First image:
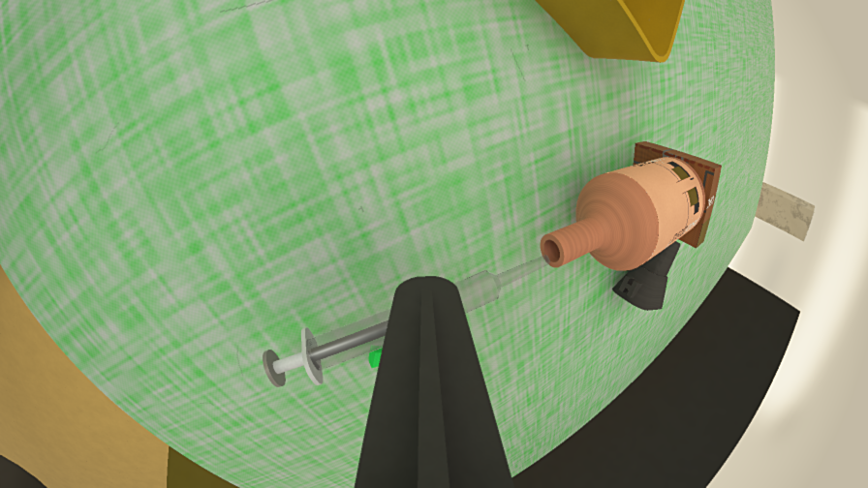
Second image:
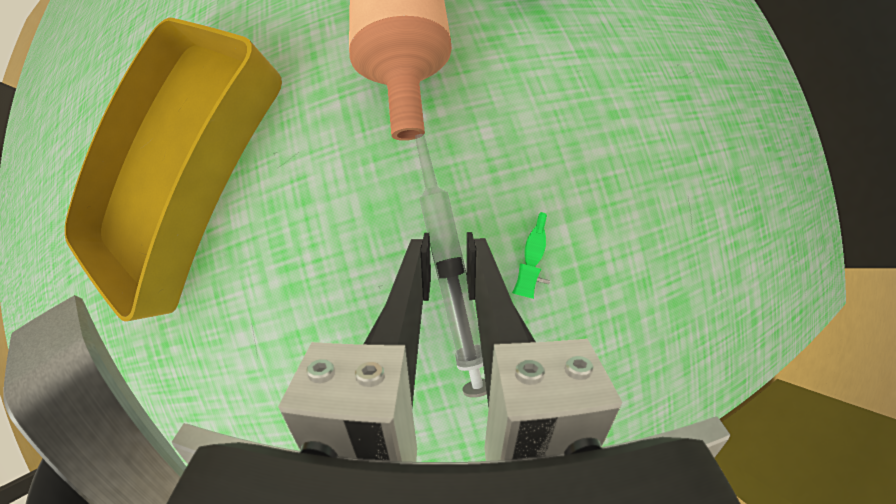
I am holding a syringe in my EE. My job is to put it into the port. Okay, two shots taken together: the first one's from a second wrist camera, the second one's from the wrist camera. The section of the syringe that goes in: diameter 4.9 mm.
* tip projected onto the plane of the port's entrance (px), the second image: [419, 134]

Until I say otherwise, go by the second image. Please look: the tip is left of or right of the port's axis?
right

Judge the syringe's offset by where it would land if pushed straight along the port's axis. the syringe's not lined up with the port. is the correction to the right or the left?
to the left
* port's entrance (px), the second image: [408, 134]
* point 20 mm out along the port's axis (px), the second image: [413, 183]

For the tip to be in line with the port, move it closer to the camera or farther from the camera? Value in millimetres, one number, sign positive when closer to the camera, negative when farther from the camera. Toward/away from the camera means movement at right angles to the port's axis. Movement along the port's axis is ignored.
1
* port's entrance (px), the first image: [551, 251]

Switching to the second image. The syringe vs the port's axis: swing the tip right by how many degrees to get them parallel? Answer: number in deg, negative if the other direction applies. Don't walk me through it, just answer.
7

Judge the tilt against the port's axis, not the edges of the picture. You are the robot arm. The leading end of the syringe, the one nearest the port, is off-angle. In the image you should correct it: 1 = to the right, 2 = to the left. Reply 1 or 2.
1
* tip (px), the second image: [419, 135]
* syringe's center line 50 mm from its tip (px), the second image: [448, 259]

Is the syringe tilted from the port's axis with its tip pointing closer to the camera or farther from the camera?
closer
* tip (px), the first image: [547, 259]
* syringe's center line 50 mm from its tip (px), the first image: [424, 312]
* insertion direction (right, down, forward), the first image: [0.90, -0.30, 0.33]
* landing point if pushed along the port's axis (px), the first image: [547, 259]
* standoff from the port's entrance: 0 mm
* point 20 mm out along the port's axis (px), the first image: [509, 269]
